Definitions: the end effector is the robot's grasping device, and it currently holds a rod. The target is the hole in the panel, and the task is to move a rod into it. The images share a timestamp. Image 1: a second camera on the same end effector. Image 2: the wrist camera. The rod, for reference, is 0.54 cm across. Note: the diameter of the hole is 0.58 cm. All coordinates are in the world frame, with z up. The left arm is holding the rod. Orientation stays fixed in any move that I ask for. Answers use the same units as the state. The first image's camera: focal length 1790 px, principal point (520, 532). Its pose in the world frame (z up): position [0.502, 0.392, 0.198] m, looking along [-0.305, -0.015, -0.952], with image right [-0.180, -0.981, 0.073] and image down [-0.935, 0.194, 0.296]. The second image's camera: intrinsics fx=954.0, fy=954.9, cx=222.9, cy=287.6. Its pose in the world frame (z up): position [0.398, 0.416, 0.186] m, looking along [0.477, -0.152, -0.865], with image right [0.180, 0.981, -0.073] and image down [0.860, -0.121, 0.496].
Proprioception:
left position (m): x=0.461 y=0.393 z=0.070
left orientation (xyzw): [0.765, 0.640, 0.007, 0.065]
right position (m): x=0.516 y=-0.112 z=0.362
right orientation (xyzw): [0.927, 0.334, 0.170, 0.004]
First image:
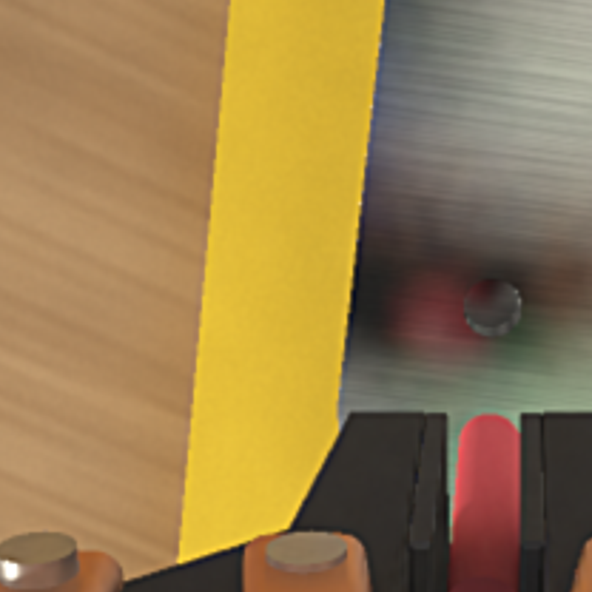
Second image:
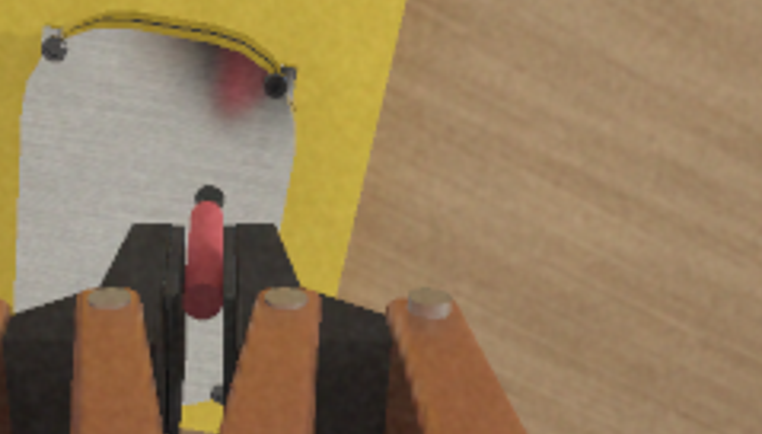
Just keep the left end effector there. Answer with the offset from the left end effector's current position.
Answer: x=0.000 y=0.000 z=0.000
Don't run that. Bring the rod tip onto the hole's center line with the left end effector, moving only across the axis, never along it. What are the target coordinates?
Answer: x=0.468 y=0.390 z=0.070
